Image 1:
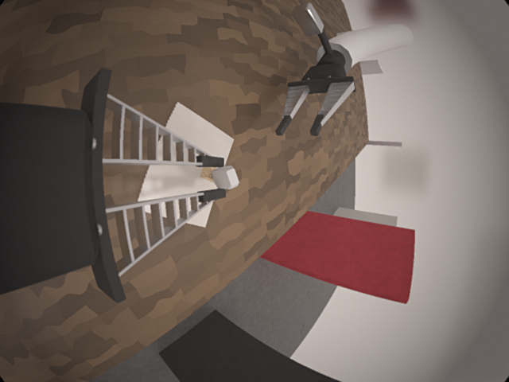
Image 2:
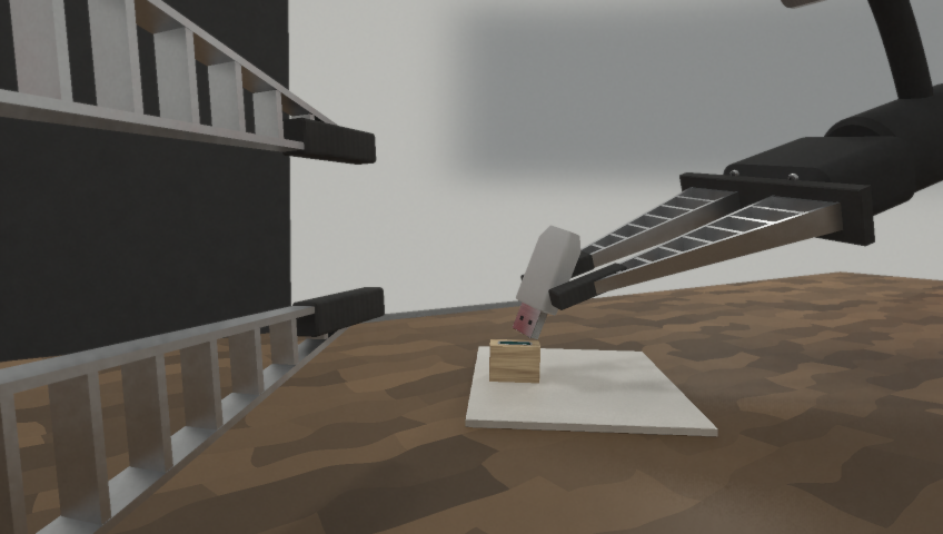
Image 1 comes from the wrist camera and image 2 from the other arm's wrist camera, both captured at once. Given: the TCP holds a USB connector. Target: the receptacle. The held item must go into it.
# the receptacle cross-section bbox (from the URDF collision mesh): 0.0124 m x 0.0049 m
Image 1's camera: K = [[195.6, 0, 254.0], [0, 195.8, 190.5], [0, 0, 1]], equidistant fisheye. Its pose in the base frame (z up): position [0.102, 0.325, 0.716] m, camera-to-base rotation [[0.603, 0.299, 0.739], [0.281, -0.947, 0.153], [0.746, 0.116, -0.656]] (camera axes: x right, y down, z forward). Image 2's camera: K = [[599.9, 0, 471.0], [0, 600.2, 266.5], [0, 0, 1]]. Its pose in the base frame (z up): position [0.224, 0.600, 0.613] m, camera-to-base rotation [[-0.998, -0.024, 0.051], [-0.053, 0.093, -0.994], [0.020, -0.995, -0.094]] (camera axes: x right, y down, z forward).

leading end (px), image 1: (214, 178)
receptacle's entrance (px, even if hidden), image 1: (217, 175)
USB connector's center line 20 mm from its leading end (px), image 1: (221, 177)
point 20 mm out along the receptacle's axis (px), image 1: (230, 176)
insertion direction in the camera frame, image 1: [-0.75, -0.12, 0.66]
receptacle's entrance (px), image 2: (514, 343)
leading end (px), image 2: (524, 333)
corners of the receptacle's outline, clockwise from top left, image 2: (499, 341), (529, 342), (530, 344), (499, 344)
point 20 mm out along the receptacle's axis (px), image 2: (516, 294)
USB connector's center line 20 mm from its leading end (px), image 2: (542, 288)
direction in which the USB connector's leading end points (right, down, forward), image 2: [-0.36, 0.93, 0.07]
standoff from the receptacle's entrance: 3.0 mm
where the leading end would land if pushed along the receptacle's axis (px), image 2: (524, 341)
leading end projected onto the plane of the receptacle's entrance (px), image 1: (212, 177)

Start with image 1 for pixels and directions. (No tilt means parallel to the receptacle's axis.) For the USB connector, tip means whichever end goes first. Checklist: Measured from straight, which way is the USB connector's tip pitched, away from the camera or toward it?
The tip is pitched 19° away from the camera.

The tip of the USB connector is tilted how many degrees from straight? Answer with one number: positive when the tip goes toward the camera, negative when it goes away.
-19°

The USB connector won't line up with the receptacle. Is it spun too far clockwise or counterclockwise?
It's spun 49° too far clockwise.

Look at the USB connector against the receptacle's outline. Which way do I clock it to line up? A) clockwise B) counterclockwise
B

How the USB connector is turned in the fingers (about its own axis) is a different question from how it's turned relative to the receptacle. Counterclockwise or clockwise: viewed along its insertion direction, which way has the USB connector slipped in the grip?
It has slipped counterclockwise in the grip.

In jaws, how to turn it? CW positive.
+18°

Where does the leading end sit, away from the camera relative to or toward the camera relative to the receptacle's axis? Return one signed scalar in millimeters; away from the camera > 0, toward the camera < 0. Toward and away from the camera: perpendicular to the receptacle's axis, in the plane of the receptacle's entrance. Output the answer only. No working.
-5.1

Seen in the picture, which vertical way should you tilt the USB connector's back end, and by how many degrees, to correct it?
Down, 3°

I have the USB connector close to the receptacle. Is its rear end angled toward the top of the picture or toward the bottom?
Top
